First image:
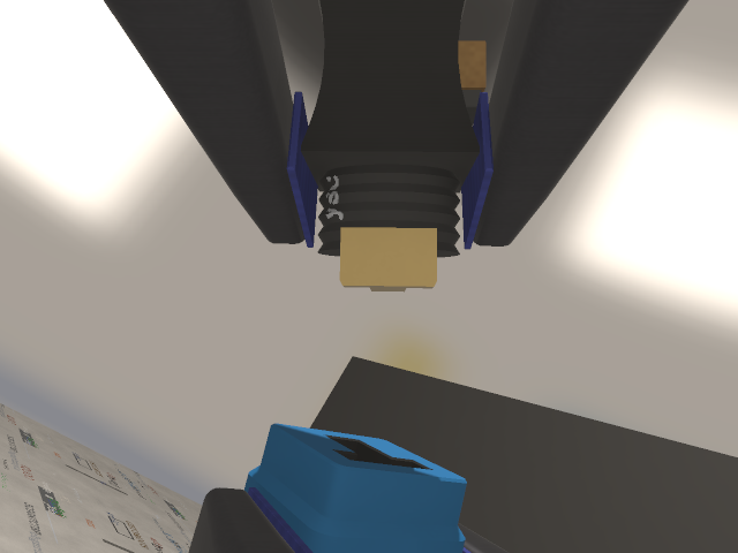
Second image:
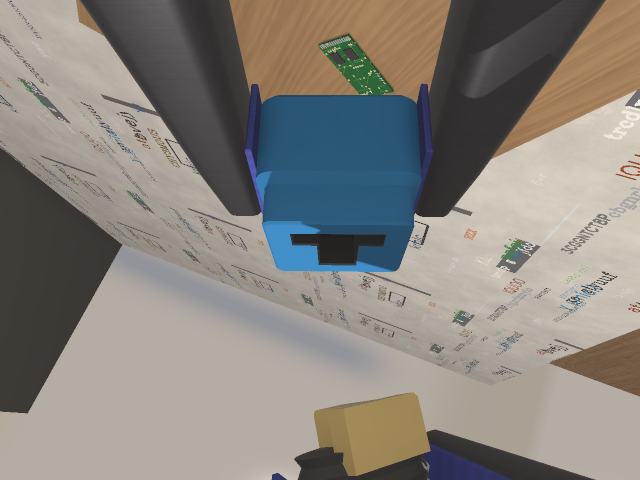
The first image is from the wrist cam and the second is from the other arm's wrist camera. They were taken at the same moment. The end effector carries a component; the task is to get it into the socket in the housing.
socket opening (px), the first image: (365, 450)
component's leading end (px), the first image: (388, 289)
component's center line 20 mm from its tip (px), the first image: (389, 166)
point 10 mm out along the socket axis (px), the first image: (381, 387)
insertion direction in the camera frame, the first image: [-0.24, 0.96, -0.11]
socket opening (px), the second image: (337, 251)
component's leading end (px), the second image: (352, 403)
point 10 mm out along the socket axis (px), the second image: (337, 307)
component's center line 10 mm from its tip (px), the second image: (366, 471)
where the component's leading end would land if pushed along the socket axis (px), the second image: (352, 252)
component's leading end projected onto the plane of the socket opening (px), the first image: (349, 446)
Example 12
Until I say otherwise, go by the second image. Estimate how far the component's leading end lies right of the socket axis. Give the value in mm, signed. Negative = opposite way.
2.6
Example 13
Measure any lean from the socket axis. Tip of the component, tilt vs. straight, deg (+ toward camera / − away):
5.8°
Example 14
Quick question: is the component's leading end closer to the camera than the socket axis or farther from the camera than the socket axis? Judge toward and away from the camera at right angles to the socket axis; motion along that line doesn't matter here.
farther
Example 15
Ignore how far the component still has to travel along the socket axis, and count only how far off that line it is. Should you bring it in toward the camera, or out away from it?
In toward the camera
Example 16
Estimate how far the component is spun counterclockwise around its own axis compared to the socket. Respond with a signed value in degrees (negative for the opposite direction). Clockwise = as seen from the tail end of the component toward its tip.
-34.9
